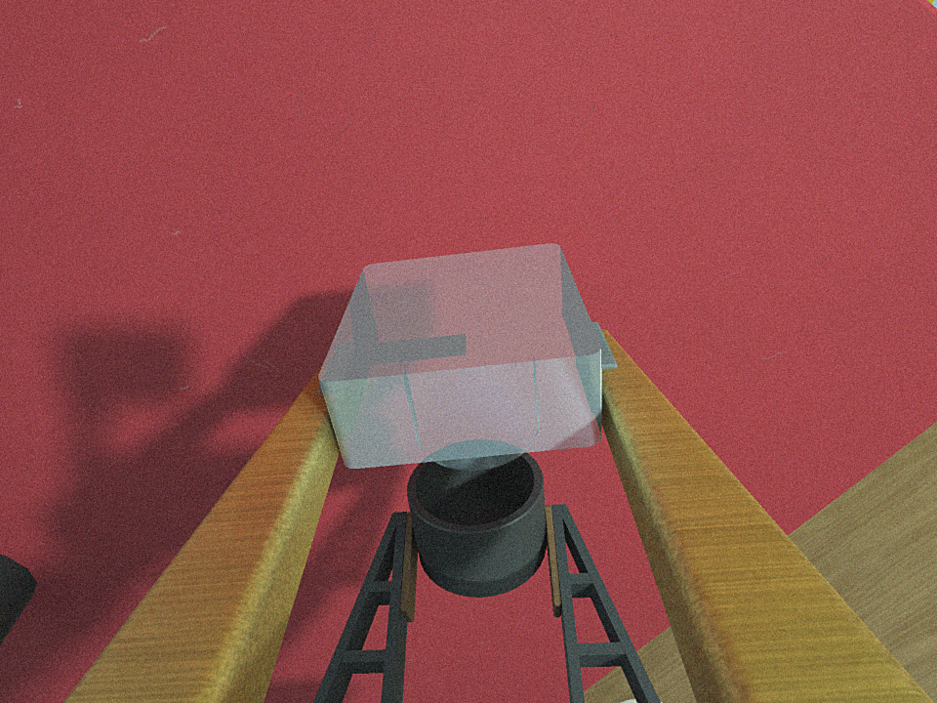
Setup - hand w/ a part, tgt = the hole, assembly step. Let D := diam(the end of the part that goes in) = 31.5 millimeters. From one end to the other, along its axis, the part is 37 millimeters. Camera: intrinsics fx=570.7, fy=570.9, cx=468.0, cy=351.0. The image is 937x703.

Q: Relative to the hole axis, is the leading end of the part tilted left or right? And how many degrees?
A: right, 1°
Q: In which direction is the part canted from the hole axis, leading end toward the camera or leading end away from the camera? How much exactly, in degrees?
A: away, 2°
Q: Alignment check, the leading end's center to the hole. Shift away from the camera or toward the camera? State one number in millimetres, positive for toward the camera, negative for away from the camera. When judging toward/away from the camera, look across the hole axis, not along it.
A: -0.3
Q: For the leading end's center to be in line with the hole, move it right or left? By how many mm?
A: left, 2.3 mm
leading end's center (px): (477,430)
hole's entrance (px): (474,480)
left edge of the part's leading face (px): (419,438)
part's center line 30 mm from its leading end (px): (463,326)
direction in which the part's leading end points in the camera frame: [0.12, 0.86, 0.50]
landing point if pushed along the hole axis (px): (483,480)
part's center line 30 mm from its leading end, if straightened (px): (466,324)
